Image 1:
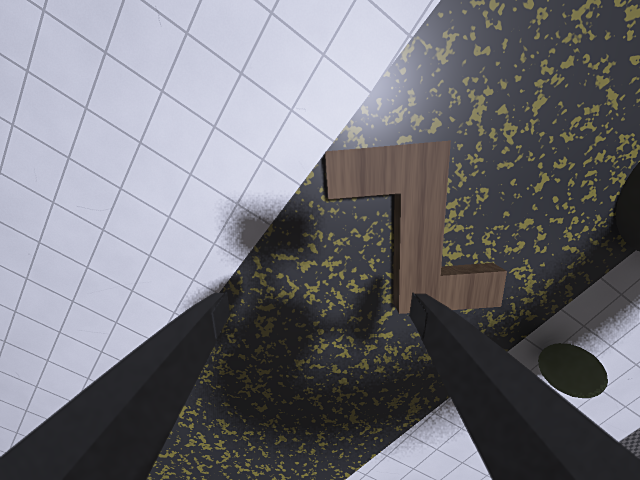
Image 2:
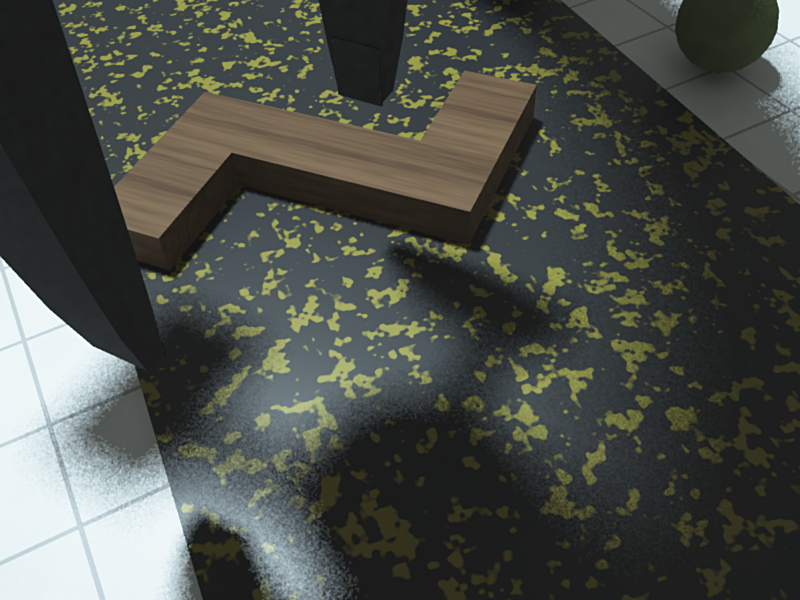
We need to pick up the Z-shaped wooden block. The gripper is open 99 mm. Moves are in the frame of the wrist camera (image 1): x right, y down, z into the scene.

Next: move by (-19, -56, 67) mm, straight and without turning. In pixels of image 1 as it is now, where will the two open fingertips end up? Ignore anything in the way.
(236, 213) and (357, 213)

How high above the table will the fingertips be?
-28 mm

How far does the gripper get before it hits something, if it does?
About 58 mm

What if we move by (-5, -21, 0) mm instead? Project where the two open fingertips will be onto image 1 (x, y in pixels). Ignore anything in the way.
(220, 264) and (402, 264)

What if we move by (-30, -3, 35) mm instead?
(203, 286) and (348, 287)

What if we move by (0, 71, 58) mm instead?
(256, 375) and (383, 376)

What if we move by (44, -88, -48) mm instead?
(303, 86) and (585, 87)
